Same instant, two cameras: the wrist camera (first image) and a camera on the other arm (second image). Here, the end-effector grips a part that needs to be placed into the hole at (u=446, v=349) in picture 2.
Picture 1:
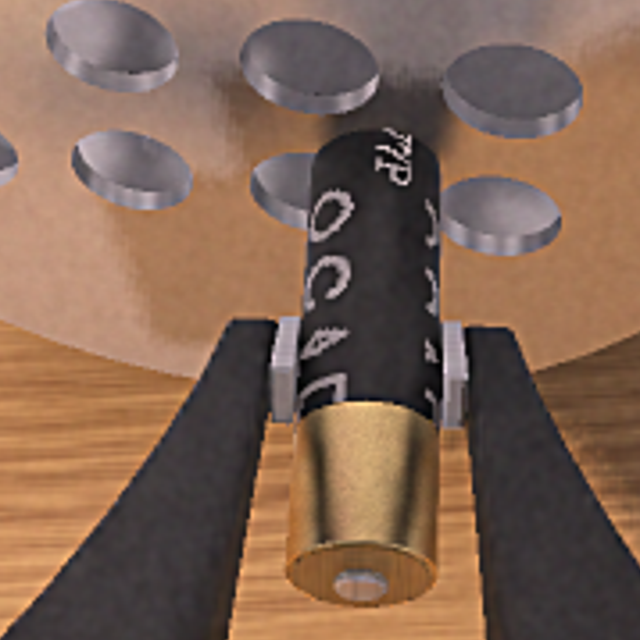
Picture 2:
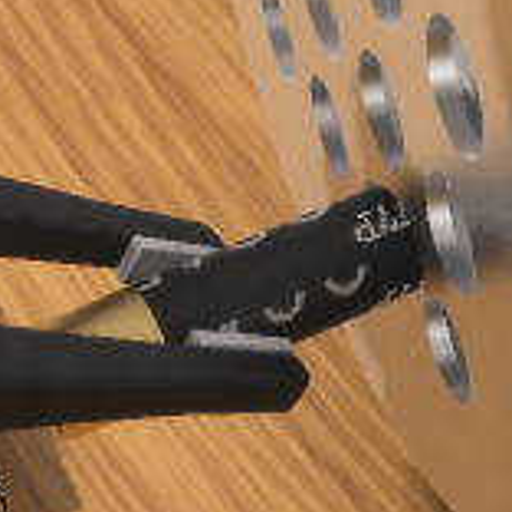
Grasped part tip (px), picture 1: [376, 169]
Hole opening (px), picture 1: [497, 217]
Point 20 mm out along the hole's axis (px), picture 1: [477, 363]
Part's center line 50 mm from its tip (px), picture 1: [361, 578]
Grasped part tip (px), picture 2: [398, 238]
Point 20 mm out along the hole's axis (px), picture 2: [303, 398]
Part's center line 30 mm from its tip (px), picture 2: [189, 326]
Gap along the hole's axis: 0.9 mm
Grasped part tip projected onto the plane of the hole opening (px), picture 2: [405, 235]
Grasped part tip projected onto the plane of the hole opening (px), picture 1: [377, 162]
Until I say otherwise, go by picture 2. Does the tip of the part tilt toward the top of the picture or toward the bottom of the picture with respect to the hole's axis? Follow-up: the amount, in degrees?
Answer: Up, 4.6°
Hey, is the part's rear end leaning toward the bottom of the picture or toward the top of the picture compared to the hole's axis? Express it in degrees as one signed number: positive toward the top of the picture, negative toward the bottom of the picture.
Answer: -4.6
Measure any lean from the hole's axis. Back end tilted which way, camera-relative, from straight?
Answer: Toward the camera.
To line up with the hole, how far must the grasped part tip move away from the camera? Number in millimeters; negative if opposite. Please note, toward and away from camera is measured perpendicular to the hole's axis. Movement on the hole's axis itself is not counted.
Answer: -3.0
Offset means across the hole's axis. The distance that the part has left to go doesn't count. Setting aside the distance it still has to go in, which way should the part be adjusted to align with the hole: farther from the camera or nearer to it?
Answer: Nearer
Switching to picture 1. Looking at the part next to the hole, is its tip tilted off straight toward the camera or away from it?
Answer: Its tip is tilted off away from the camera.
